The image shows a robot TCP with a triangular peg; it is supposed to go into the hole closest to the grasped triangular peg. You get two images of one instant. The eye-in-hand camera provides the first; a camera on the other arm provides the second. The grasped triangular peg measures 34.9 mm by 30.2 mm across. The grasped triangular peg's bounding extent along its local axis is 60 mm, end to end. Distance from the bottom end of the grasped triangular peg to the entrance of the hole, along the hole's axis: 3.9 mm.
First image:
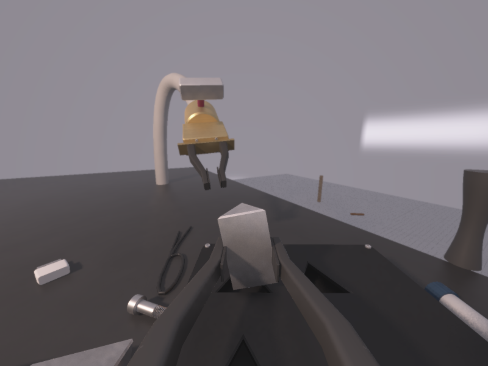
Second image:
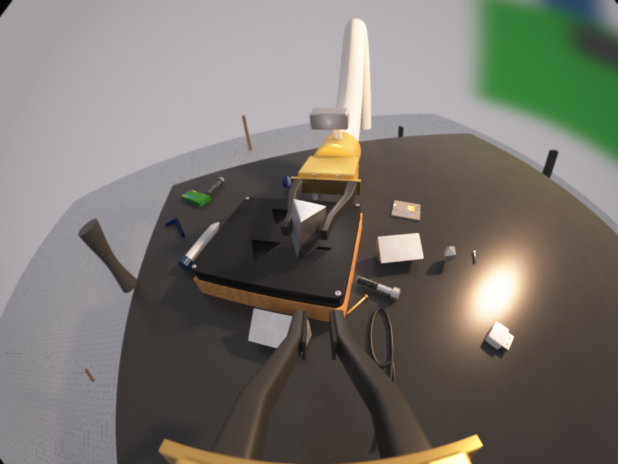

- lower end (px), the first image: (255, 278)
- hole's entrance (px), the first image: (243, 279)
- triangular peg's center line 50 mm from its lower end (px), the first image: (243, 221)
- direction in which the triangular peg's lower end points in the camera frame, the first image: [0.19, 0.97, 0.15]
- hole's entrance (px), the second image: (310, 253)
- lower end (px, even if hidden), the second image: (303, 248)
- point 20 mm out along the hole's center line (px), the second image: (309, 240)
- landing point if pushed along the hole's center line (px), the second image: (303, 250)
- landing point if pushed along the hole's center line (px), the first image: (255, 282)
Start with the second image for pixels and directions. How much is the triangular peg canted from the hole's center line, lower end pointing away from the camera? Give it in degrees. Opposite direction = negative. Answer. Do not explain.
7.3
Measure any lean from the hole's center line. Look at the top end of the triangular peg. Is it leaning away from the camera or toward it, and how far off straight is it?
Toward the camera, 7.3 degrees
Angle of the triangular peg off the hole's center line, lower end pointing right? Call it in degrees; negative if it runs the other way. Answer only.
-9.1
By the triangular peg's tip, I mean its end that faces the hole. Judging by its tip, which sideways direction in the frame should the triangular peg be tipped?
Right
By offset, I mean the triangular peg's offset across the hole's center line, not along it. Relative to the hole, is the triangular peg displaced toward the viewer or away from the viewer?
Away from the viewer
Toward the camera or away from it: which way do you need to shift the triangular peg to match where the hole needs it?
Toward
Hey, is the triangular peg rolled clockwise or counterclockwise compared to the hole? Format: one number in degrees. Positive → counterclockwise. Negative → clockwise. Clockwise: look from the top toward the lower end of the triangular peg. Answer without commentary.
0.0
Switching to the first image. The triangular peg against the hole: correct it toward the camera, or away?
away
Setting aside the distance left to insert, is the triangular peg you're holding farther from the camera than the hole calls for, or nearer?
Nearer
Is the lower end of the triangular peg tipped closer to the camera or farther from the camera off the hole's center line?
closer
